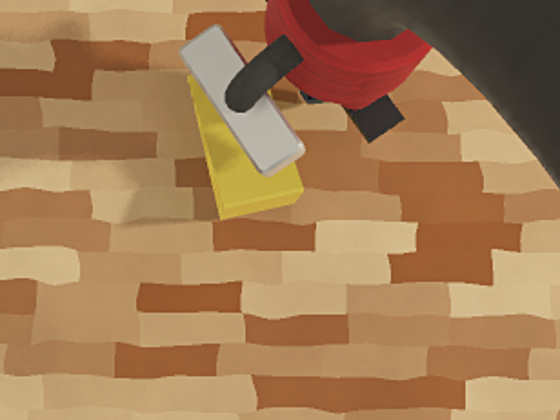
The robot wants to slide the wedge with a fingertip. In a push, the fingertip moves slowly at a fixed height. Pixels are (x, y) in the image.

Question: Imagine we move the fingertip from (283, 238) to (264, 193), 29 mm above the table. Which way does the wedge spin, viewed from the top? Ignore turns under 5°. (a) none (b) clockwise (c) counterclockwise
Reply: a
